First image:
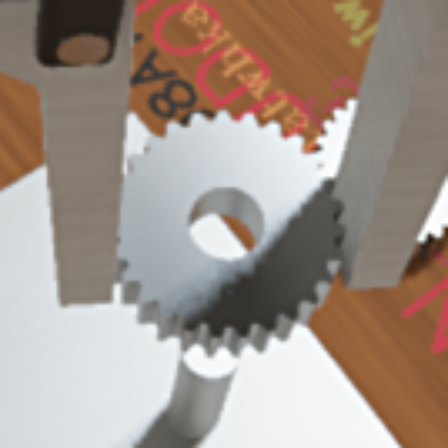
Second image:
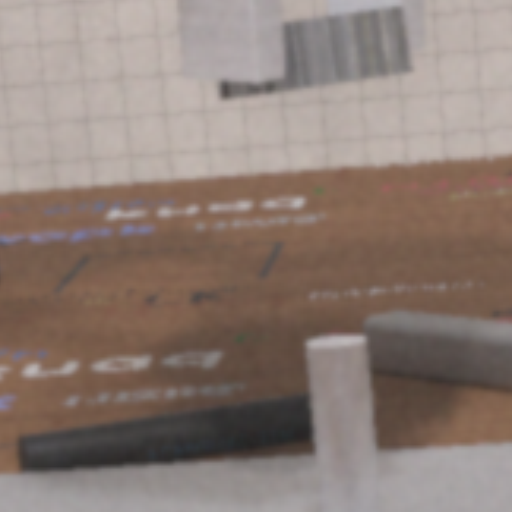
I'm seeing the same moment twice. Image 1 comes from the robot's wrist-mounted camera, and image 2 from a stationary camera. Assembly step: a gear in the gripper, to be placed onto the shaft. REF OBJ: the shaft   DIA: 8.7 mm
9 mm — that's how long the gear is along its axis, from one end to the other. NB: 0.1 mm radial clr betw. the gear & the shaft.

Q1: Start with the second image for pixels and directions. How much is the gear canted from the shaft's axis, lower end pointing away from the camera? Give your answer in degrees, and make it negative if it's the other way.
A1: -5

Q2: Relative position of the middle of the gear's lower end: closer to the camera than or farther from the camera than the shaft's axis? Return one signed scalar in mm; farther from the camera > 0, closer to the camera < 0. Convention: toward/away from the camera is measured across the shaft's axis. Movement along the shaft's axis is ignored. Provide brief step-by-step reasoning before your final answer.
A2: The second image: lower end at (316, 86), shaft at (336, 341)
The first image: lower end at (220, 248), shaft at (212, 347)
Let g be the gap along the axis, d the offset away from the second image's camera, and s the offset to the right in the second image
s ≈ 0.5 mm
In the second image it looks 36.8 mm out along the axis: 0.98 g + 0.17 d = 36.8
In the first image it looks 11.9 mm out along the axis: 0.38 g - 0.78 d + 0.49 s = 11.9
Solving: g = 37.0 mm, d = 3.1 mm
Answer: 3.1

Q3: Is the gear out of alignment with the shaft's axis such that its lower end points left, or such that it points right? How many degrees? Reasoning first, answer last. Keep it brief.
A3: Lower end at (316, 86)
10 mm back along its center line: (306, 16)
If it were straight, that would be at (310, 16)
The difference has a component of 4.4 px left
At about 7.03 px/mm, that's 4.4 / 7.03 = 0.6 mm
Its tail end leans asin(0.6 / 10) = 3° that way, so its lower end points right
Answer: 3 degrees right

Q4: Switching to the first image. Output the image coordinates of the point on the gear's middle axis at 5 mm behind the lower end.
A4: (223, 235)

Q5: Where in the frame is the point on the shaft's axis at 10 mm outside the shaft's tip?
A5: (219, 320)

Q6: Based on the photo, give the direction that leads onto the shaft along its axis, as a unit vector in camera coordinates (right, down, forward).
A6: [0.07, 0.32, 0.94]

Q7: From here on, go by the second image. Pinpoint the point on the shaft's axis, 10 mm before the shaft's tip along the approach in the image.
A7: (330, 273)

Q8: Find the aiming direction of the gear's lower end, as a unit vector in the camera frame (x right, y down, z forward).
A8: [0.14, 0.98, 0.14]

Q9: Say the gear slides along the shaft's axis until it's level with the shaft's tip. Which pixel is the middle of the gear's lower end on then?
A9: (339, 337)

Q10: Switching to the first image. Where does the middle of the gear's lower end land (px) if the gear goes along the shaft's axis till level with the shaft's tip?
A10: (193, 359)
